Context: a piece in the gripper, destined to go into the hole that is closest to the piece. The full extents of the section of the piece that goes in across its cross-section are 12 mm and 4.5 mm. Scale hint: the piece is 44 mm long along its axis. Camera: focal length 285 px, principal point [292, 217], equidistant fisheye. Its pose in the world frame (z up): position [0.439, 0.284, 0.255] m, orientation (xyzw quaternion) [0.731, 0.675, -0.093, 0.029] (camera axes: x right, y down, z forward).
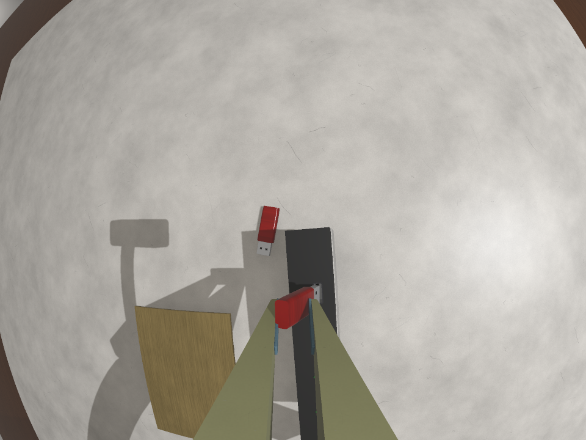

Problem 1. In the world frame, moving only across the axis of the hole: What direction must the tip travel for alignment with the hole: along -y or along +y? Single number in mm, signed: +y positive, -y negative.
0.7
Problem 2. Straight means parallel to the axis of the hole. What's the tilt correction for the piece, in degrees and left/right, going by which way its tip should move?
17° left
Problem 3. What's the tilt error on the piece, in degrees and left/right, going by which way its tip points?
17° right
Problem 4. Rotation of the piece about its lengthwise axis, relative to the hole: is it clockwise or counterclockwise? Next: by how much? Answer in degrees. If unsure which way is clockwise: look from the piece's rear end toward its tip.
4 degrees clockwise
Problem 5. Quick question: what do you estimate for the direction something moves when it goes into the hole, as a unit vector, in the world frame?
[0.00, 0.00, -1.00]
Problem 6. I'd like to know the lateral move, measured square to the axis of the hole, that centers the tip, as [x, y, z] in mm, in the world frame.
[-0.1, 0.7, 0.0]
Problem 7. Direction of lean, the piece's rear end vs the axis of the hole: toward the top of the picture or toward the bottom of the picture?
Down
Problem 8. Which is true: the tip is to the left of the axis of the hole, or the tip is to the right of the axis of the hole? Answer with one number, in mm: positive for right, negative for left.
-0.7
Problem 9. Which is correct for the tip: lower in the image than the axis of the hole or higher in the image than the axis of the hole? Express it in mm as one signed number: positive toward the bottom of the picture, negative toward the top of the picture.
0.2
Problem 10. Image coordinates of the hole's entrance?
[318, 293]
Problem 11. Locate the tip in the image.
[316, 294]
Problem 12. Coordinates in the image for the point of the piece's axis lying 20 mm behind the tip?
[302, 302]
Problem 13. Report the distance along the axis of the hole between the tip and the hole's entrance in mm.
Unclear from nearly end-on: about 2 to 21 mm. A look from the side would help.
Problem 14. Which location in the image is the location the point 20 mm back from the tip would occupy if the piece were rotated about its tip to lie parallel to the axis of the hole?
[312, 301]
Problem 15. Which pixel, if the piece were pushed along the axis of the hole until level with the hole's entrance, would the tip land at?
[316, 293]
